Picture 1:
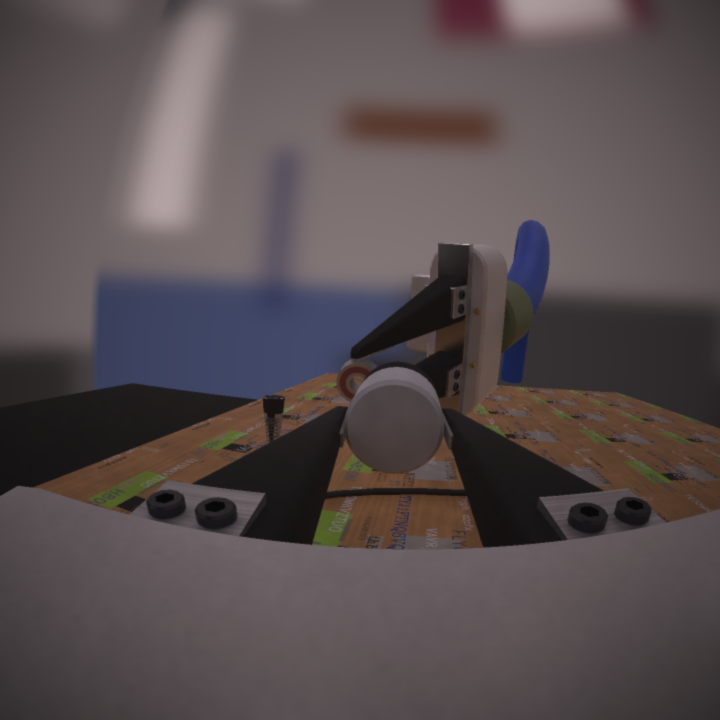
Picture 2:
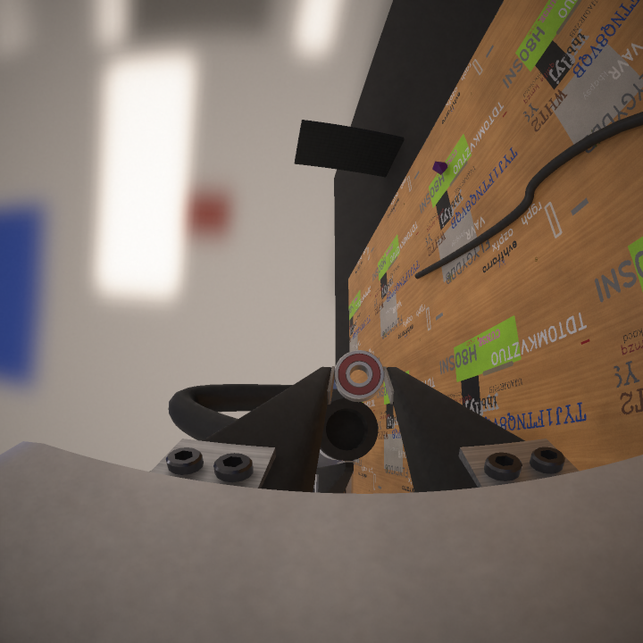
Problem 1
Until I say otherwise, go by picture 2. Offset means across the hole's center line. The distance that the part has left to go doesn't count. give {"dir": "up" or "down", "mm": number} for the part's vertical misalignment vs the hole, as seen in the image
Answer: {"dir": "up", "mm": 17}

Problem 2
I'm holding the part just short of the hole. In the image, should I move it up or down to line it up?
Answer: down

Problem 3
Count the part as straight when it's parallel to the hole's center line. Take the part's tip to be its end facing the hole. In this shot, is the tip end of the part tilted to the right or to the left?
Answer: It's tilted to the right.

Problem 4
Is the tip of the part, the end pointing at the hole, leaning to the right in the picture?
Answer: Yes

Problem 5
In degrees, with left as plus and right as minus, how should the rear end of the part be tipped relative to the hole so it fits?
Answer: -9°

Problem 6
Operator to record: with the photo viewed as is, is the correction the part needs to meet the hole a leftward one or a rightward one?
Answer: Leftward
